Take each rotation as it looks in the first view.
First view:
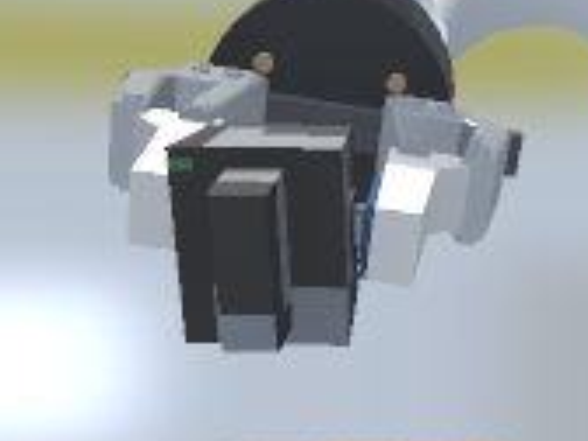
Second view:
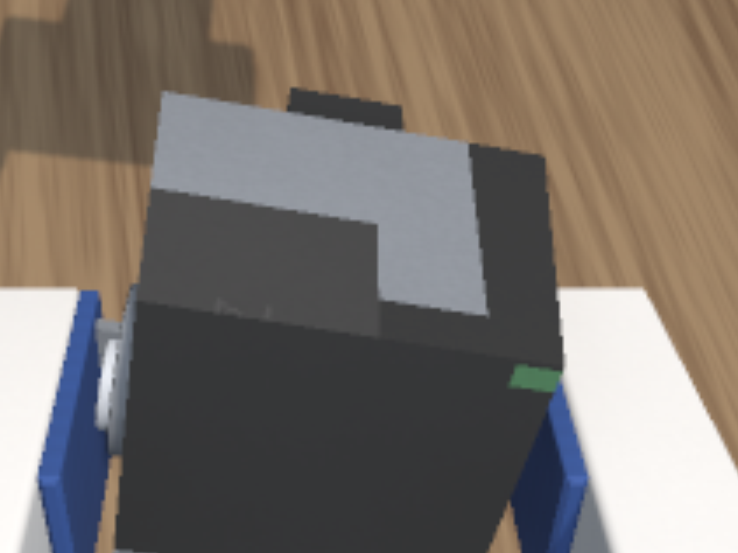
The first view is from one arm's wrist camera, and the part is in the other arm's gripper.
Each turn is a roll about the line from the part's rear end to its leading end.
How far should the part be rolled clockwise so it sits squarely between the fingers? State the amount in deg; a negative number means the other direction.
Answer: +9
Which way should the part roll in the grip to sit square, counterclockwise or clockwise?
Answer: Clockwise
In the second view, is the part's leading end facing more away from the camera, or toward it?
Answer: Away
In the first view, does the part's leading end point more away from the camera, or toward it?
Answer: Toward
